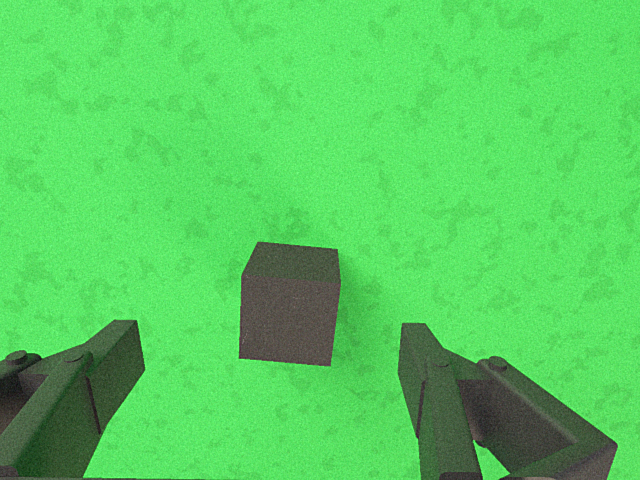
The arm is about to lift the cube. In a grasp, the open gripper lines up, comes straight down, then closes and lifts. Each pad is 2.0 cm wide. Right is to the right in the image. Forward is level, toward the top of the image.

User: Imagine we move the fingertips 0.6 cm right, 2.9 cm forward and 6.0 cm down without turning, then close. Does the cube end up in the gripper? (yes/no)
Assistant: no

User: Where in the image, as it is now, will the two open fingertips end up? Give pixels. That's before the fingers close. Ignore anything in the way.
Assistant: (204, 214) and (392, 215)

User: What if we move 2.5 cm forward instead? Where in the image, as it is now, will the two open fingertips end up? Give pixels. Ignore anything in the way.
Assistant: (129, 275) and (404, 278)

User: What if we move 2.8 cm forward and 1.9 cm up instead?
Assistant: (93, 294) and (420, 297)

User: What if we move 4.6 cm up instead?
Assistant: (46, 470) and (438, 475)

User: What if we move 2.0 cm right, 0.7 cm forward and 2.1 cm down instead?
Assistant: (217, 296) and (443, 298)

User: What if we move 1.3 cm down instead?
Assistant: (157, 324) and (392, 327)

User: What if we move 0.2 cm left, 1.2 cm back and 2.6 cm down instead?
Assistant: (170, 332) and (380, 335)

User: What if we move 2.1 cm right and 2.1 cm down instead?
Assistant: (220, 314) and (444, 317)
